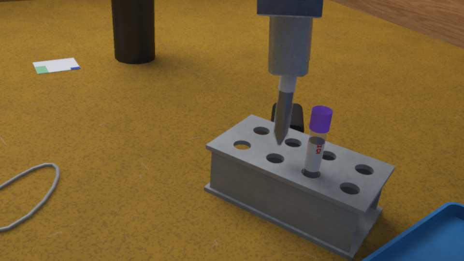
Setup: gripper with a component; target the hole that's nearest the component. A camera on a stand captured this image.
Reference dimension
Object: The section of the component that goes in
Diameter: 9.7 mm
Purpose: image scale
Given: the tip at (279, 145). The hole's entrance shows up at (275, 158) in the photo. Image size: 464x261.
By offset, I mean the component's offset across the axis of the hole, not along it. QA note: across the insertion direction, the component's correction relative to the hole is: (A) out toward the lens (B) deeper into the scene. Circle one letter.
B
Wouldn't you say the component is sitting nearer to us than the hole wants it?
Yes
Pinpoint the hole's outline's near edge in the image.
(274, 163)
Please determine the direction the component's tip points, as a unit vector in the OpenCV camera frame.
[-0.07, 0.87, 0.49]
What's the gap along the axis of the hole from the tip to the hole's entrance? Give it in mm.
12 mm
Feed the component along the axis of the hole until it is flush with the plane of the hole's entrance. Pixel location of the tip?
(276, 161)
